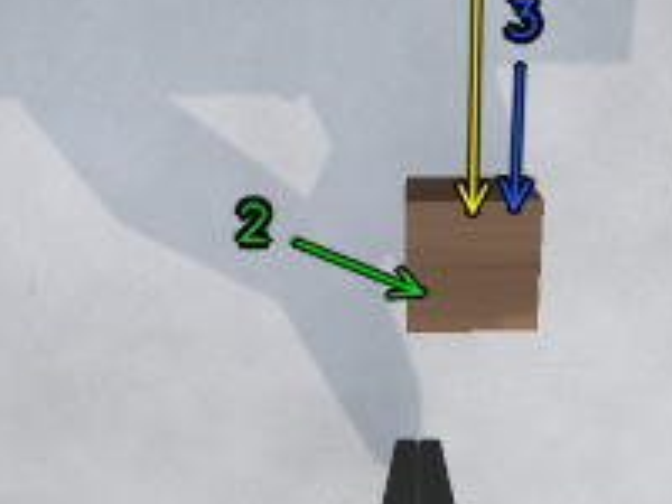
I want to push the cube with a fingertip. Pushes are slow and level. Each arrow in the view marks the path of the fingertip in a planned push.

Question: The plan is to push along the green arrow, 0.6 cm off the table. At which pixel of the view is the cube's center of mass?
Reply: [468, 250]

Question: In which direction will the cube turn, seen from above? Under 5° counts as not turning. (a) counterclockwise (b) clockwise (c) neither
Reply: a
